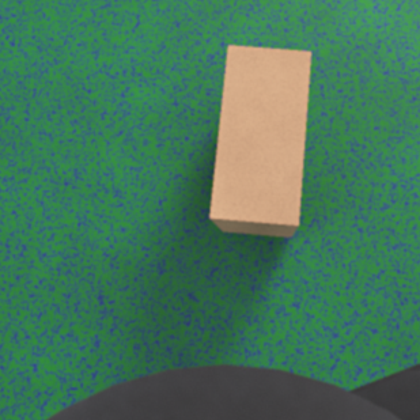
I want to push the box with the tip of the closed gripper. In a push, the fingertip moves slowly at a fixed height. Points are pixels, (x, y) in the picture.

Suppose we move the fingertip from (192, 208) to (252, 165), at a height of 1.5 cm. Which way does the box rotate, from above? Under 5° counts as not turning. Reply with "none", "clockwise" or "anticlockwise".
anticlockwise
